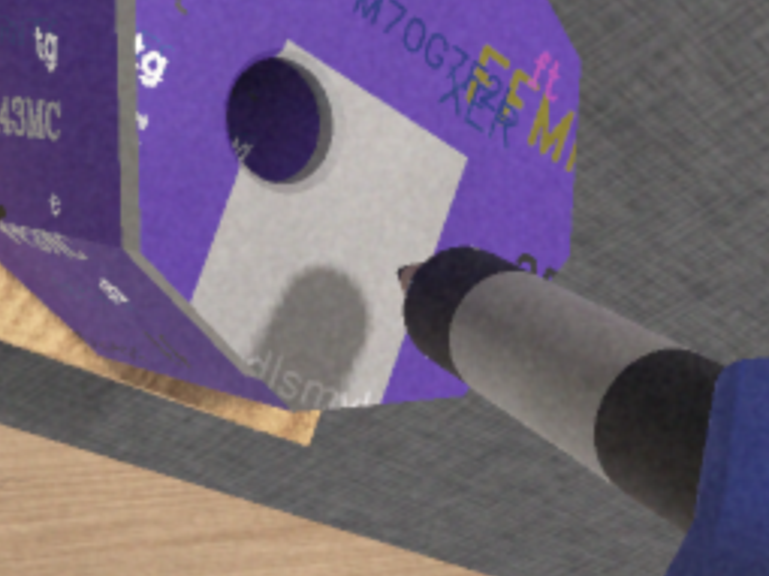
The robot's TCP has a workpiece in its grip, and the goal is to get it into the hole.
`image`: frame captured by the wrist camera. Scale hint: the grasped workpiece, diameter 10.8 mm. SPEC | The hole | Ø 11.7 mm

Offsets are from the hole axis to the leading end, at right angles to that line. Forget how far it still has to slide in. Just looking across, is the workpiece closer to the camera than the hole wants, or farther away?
farther away

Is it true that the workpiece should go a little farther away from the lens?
No

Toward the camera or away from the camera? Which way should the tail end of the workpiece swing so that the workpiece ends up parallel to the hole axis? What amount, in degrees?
away, 20°

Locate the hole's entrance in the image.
x=287, y=122

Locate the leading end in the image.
x=402, y=272

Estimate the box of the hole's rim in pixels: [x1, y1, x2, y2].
[231, 58, 338, 185]

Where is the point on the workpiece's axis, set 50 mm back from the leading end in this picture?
x=653, y=418

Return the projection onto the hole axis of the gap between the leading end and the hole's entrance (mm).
11.2 mm

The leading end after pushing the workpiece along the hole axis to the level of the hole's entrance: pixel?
x=328, y=257
